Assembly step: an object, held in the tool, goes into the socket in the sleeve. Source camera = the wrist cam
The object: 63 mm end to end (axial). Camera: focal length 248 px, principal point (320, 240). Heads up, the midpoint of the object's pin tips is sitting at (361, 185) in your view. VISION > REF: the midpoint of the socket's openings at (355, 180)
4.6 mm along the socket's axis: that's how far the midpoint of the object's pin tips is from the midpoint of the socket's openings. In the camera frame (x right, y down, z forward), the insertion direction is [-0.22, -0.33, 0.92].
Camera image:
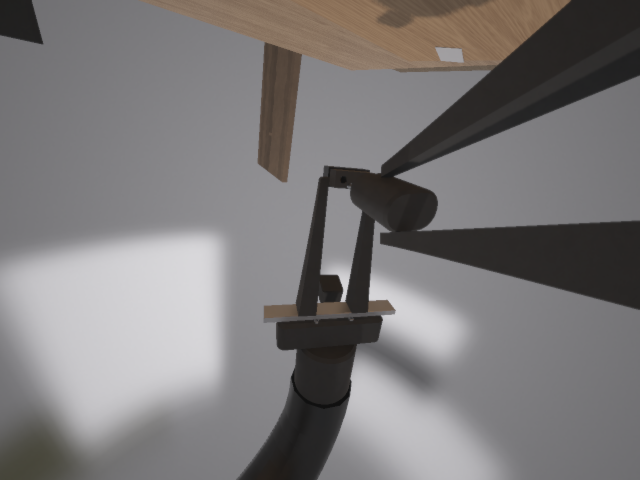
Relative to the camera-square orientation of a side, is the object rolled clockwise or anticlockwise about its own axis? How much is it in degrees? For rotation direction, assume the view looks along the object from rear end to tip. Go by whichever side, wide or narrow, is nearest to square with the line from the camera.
anticlockwise, 28°

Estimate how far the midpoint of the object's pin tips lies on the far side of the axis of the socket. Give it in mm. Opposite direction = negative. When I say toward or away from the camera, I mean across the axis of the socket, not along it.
4

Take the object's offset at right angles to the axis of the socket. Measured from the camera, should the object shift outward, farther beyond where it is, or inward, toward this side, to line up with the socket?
Inward

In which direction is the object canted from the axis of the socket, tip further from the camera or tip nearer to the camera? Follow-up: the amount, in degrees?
nearer, 5°

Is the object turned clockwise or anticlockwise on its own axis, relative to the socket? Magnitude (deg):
anticlockwise, 6°

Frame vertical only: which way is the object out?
Toward the bottom

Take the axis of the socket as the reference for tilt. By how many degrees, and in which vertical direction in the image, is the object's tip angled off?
4° up

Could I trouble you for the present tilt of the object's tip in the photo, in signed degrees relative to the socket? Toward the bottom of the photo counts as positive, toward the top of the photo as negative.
-4°

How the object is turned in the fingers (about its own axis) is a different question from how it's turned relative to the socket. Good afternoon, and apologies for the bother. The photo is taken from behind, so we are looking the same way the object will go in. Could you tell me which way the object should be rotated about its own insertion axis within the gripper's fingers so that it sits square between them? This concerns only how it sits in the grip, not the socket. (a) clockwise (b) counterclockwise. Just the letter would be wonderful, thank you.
a

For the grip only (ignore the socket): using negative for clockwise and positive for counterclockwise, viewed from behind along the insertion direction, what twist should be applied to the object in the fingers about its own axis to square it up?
-8°
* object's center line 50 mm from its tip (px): (399, 205)
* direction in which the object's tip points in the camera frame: [-0.27, -0.42, 0.87]
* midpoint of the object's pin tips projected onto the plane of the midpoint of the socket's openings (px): (359, 184)
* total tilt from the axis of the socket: 6°
